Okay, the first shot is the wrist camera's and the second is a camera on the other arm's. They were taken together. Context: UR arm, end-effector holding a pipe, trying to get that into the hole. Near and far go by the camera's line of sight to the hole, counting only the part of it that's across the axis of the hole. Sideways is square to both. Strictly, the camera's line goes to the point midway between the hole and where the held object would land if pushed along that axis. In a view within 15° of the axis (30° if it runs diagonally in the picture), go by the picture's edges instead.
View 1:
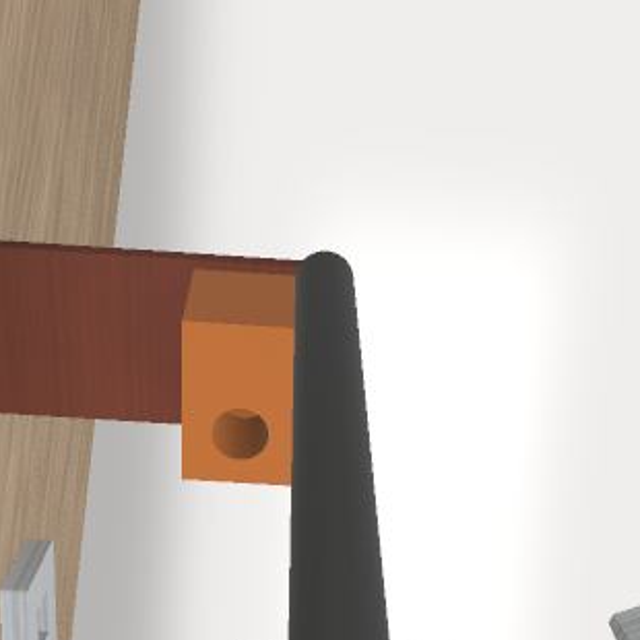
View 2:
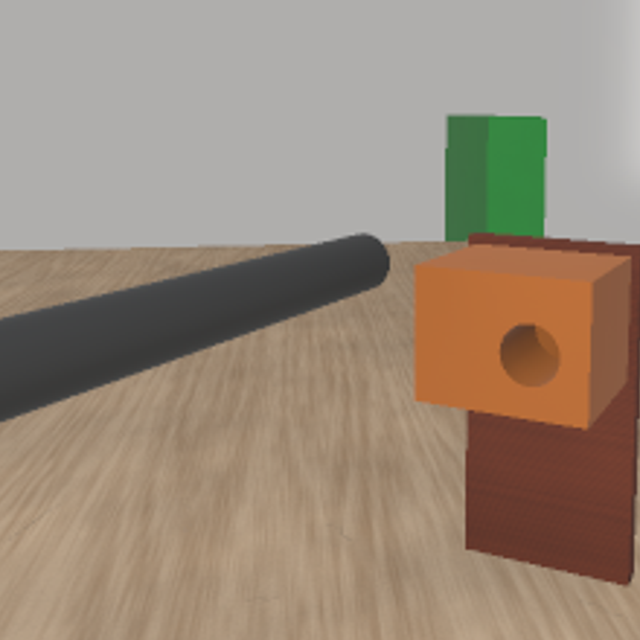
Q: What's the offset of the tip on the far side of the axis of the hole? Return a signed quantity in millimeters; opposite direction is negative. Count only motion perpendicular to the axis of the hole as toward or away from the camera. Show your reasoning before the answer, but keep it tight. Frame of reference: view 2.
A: View 2: tip at [365, 261], hole at [529, 355]
View 1: tip at [324, 280], hole at [240, 434]
Let g be the gap along the axis, d the offset away from view 2's camera, and s the offset downward in view 2
s ≈ -32.1 mm
In view 2 it looks 16.4 mm out along the axis: 0.44 g + 0.88 d + 0.2 s = 16.4
In view 1 it looks -33.4 mm out along the axis: 0.47 g - 0.75 d + 0.46 s = -33.4
Solving: g = 1.0 mm, d = 25.4 mm
=> 25.4
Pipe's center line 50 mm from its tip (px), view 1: [328, 384]
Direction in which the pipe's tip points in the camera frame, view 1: [0.01, -0.59, 0.80]
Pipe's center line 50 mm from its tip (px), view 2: [193, 312]
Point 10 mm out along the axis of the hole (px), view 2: [510, 369]
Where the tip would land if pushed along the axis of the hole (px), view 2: [368, 260]
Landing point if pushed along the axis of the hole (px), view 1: [324, 278]
